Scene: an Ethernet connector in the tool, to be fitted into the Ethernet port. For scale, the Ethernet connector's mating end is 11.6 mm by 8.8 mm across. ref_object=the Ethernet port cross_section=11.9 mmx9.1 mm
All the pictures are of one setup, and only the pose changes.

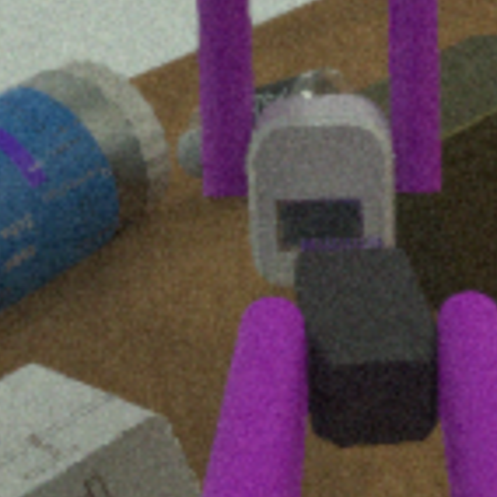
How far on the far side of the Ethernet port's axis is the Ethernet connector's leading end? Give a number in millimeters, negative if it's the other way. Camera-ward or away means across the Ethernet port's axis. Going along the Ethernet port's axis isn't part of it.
2
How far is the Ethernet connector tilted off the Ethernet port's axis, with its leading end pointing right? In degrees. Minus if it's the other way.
-6
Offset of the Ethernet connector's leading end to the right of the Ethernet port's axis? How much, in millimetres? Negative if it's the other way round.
3
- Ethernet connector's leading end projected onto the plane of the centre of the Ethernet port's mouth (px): [341, 237]

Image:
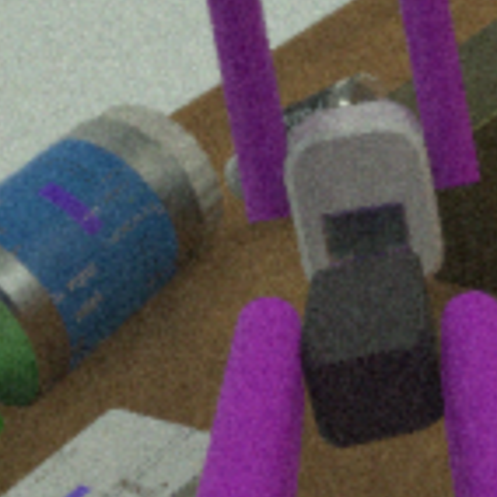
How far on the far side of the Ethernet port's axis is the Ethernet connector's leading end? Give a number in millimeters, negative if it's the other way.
3
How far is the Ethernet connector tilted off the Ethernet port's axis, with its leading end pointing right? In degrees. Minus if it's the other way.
1
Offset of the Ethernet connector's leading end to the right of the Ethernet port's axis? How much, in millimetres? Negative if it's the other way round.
1
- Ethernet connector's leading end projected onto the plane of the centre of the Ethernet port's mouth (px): [374, 250]

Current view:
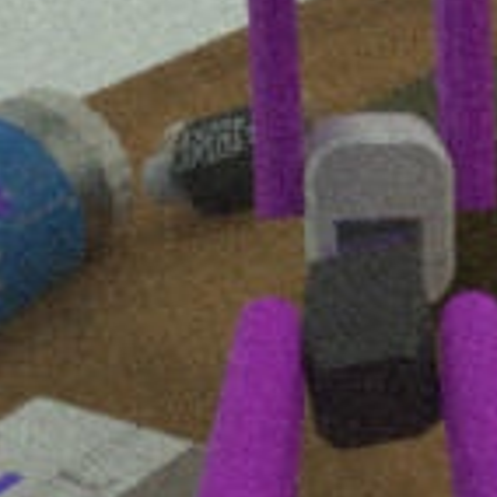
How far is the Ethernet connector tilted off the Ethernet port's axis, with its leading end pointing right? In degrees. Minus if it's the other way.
4
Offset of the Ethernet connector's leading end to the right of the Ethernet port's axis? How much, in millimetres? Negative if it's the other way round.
-2
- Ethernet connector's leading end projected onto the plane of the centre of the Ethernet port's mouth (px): [366, 248]
